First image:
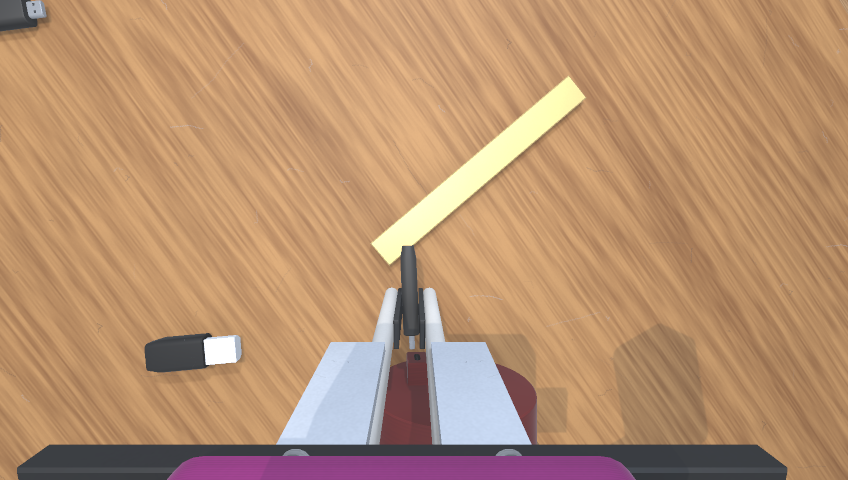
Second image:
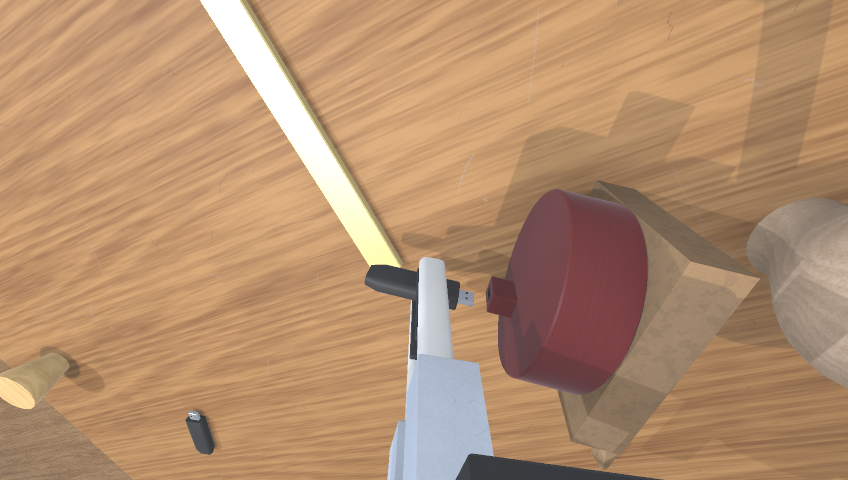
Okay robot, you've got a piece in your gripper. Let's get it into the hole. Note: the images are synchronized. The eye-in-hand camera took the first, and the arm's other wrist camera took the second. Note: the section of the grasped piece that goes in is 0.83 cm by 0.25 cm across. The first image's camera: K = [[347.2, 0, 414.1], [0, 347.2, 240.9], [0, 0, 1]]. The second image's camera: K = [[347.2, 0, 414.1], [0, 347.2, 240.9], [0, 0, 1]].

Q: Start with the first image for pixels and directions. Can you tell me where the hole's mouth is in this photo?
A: (417, 357)

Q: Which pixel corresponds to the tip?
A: (412, 346)

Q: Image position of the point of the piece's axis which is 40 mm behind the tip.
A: (408, 261)

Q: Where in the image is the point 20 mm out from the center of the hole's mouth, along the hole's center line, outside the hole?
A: (416, 315)

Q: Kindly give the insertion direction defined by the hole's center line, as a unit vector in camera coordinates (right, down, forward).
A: [0.01, 1.00, 0.02]

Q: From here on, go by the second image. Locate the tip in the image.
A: (473, 299)

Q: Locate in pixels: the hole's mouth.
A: (489, 293)

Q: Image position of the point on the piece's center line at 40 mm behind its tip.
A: (384, 278)

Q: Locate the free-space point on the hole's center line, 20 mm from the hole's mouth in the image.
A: (445, 282)

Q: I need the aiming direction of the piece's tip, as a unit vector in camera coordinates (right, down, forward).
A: [0.97, 0.22, -0.07]

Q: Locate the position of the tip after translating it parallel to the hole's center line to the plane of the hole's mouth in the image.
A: (487, 303)

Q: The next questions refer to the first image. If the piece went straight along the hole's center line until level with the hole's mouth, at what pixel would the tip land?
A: (412, 360)

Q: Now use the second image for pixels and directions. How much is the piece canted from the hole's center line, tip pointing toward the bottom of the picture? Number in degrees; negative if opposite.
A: -1

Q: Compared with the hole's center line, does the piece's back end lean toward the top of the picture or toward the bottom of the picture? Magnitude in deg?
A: Down, 1°

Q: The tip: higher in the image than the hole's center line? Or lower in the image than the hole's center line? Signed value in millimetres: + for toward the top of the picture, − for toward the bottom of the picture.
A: -4.3

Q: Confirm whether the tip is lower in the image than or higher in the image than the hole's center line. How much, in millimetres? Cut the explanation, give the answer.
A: Lower, 4.3 mm

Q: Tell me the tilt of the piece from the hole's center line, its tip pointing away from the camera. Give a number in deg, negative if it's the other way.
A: -2

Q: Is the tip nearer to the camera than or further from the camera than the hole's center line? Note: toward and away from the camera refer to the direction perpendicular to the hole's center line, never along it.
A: Nearer

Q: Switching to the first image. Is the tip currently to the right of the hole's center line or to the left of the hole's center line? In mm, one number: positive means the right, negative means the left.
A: -2.3

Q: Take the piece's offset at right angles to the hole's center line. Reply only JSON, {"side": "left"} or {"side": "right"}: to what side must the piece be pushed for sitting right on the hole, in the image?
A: {"side": "right"}

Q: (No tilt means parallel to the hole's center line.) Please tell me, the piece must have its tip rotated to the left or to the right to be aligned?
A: To the left.

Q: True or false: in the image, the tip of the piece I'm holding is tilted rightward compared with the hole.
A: True

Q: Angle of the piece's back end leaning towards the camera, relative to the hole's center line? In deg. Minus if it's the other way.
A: -1

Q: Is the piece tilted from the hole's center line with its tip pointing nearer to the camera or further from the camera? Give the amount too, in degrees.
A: Nearer, 1°

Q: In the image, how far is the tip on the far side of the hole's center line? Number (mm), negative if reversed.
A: -4.2

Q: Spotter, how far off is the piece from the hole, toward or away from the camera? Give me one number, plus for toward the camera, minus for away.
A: +4.2 mm
